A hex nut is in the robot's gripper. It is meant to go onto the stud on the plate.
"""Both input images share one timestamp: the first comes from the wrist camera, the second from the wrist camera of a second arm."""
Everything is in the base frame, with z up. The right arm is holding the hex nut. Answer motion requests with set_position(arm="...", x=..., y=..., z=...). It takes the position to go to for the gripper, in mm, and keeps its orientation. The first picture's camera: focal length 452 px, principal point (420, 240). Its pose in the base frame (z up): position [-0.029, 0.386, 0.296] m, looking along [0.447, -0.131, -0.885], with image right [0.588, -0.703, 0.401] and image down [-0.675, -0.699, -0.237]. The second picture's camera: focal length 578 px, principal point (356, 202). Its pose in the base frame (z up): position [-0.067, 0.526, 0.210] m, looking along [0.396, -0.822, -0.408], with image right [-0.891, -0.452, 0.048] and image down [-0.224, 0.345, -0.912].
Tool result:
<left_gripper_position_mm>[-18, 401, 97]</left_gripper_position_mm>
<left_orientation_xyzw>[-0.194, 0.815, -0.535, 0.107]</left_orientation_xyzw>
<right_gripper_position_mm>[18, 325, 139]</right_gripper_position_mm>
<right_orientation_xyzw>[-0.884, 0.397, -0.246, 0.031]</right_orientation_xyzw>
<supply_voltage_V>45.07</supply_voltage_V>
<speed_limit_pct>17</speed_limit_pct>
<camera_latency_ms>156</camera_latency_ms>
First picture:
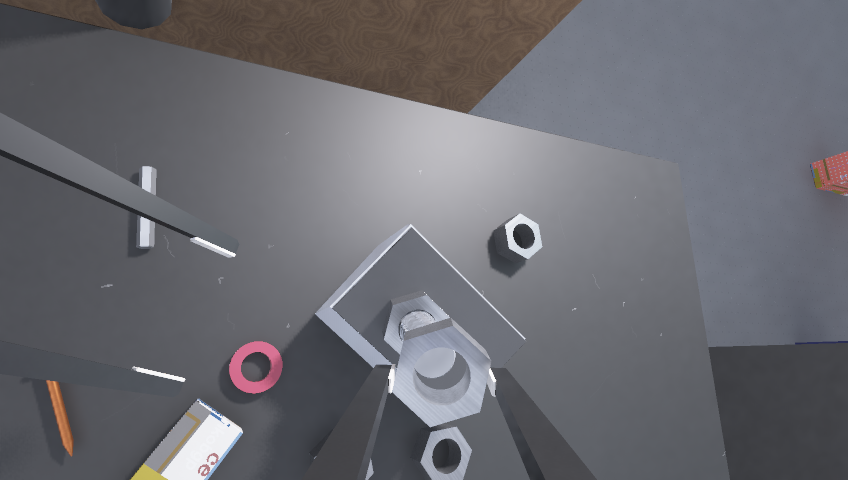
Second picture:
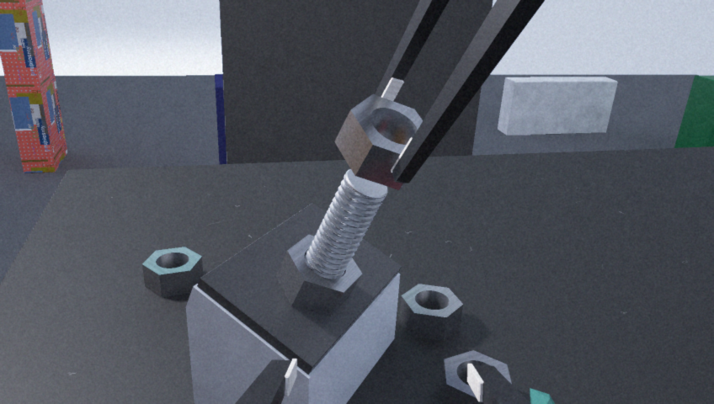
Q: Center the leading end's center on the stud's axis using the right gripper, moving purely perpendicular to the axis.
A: set_position(arm="right", x=17, y=325, z=139)

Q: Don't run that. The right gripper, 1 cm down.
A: set_position(arm="right", x=18, y=325, z=129)
